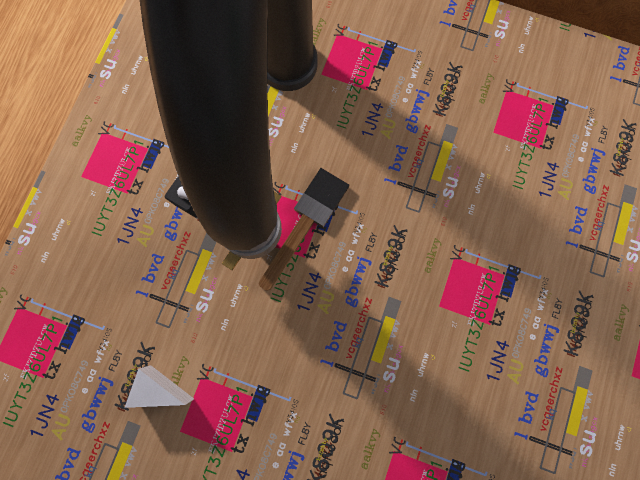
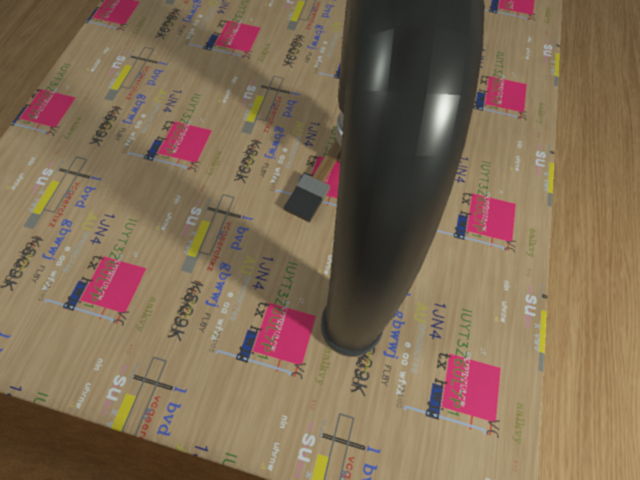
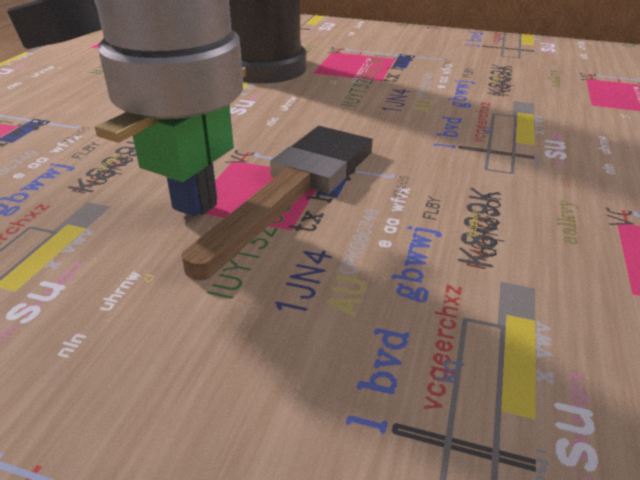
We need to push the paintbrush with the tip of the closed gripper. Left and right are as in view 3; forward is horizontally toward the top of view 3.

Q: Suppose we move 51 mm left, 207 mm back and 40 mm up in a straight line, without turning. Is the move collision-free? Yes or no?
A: Yes
